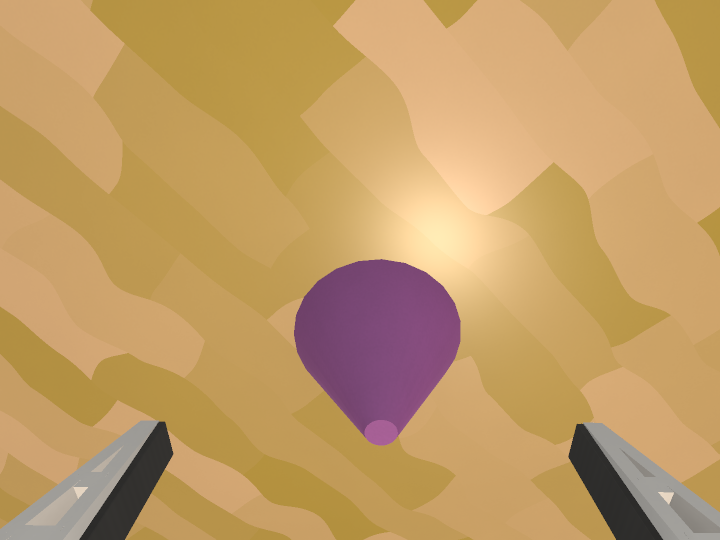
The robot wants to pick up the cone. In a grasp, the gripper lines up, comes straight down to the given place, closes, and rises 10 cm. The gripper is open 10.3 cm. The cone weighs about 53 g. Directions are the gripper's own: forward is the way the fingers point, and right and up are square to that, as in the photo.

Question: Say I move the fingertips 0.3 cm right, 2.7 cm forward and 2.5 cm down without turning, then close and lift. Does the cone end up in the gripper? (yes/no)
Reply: no

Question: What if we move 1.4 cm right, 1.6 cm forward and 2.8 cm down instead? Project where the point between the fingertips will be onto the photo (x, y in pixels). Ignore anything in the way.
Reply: (411, 465)
